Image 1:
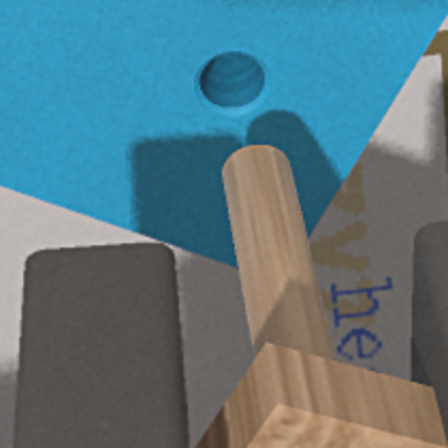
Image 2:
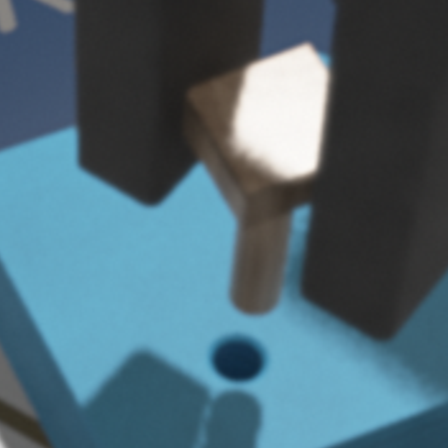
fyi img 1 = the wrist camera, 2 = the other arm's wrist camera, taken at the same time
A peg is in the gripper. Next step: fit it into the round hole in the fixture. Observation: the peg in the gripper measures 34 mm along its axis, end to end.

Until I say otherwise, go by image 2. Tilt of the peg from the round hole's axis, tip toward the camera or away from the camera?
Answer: Away
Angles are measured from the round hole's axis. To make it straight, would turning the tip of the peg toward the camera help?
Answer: Yes
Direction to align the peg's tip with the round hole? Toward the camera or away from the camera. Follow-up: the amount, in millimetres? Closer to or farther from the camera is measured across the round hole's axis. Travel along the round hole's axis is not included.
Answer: Away, 0.5 mm
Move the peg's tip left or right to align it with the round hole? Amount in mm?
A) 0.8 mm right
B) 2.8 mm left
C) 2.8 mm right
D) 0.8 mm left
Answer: D
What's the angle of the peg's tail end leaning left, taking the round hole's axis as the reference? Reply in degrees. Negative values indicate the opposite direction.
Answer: 0
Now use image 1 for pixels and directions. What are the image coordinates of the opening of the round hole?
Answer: (232, 84)
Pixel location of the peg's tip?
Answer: (255, 167)
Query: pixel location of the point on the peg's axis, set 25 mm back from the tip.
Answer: (302, 394)
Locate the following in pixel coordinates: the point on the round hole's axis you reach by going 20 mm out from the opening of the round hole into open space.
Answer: (250, 215)
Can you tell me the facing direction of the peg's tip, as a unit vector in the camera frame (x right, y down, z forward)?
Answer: [-0.07, -0.52, 0.85]
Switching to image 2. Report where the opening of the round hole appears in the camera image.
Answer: (238, 358)
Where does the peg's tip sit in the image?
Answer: (254, 296)
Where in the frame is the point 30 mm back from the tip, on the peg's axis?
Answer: (275, 143)
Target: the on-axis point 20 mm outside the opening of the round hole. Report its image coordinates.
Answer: (252, 255)
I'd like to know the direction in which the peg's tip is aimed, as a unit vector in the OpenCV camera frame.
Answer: [0.06, 0.54, 0.84]
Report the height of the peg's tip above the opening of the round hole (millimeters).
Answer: 13.3 mm
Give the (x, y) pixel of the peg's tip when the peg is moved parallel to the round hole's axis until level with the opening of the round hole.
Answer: (244, 363)
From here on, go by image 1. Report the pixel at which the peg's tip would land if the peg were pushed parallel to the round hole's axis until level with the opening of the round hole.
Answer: (243, 84)
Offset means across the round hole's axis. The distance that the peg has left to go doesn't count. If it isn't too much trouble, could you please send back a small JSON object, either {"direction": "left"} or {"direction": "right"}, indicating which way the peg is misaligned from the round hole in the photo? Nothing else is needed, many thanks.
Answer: {"direction": "right"}
